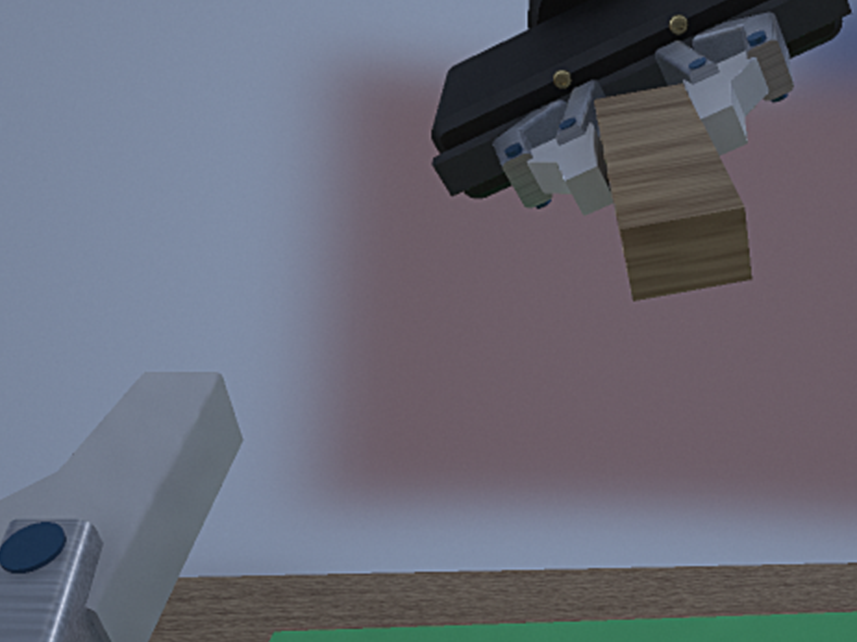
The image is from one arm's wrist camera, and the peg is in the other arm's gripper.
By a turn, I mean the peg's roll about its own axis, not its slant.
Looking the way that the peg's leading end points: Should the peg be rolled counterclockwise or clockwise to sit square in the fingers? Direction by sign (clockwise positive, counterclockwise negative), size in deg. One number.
15
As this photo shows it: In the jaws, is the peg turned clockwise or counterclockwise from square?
clockwise
